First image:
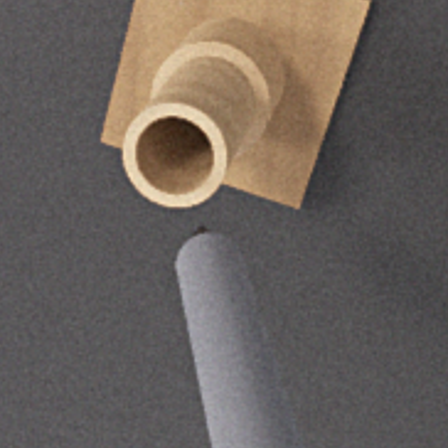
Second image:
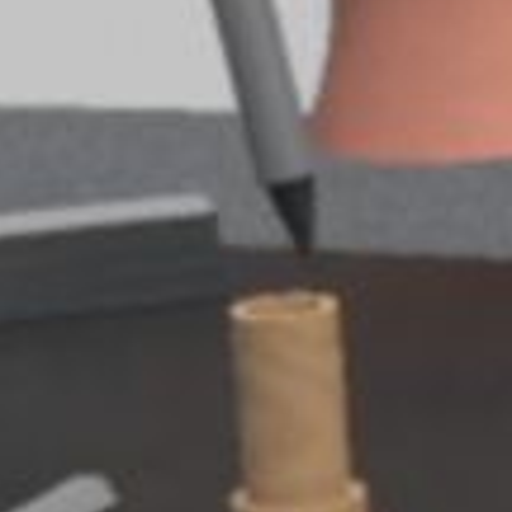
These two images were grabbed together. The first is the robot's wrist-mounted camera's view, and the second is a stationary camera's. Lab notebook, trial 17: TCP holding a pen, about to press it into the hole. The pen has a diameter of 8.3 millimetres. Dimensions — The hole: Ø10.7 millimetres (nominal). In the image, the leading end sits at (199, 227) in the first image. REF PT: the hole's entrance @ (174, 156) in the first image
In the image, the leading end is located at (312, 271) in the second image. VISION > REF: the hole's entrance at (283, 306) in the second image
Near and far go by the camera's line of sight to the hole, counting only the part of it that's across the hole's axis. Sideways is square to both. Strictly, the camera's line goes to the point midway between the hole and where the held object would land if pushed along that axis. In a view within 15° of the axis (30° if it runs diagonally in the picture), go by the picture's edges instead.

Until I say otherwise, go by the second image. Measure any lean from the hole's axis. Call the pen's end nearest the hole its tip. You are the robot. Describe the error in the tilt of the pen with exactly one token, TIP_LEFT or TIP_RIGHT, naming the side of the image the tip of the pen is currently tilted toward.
TIP_RIGHT
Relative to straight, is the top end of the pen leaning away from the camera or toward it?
It leans 12 degrees away from the camera.
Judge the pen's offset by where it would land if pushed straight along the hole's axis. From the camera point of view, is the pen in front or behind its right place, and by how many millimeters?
Behind, 9 mm
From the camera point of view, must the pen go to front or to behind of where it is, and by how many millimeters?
To front, 9 mm
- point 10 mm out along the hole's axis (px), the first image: (158, 180)
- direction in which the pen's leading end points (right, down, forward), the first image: [-0.09, -0.50, 0.86]
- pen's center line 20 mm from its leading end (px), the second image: (275, 127)
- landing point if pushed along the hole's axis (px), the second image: (314, 290)
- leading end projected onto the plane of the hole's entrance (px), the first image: (203, 221)
